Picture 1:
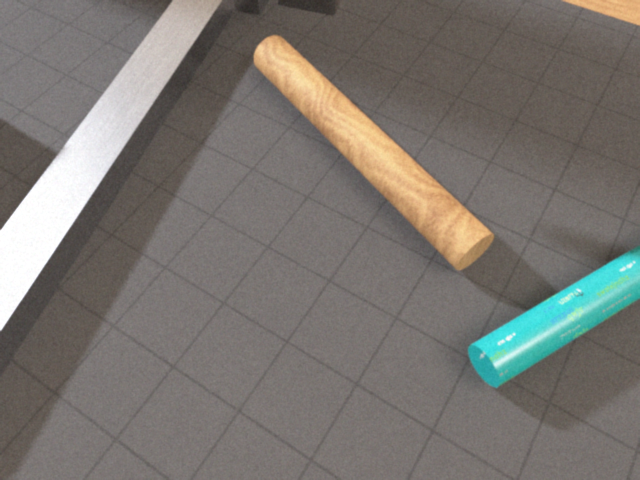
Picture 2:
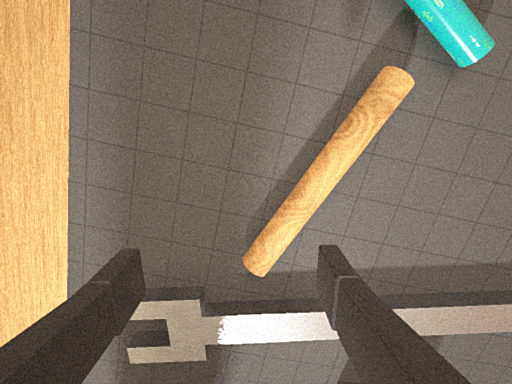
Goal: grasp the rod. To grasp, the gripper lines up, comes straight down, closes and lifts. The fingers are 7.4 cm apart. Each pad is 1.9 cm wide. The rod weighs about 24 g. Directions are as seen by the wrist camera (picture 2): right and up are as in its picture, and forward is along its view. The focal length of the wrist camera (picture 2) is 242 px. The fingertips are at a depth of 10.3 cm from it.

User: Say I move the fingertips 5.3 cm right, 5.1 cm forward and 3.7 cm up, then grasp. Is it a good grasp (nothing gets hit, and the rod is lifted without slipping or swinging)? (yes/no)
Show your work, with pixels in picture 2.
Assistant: Open fingertips: [264, 186] and [379, 184]
Their height above the table: 0.5 cm
Way in: clear.
The fingers overlap it by 1.4 cm from their tips.
Width at the pads: 3.4 cm
Once gripped, the pads press on it head-on.
Weight: about 24 g
Center of mass: [318, 181], 0.5 cm horizontally from the middle of where it's gripped
The pads can hold that.
Answer: yes

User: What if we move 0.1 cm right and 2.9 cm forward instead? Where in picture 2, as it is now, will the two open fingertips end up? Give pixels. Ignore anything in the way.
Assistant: [170, 253] and [306, 251]

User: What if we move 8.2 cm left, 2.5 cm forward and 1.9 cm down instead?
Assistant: [11, 292] and [151, 288]

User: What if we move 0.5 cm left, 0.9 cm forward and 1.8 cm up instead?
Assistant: [141, 225] and [301, 222]

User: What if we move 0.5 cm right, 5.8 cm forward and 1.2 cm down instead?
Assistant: [191, 260] and [302, 258]

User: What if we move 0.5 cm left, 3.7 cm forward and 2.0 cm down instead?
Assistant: [164, 285] and [291, 282]

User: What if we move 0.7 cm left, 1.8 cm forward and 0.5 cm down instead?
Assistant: [146, 269] and [294, 266]

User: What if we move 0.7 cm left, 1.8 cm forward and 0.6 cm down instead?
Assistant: [147, 271] and [294, 268]
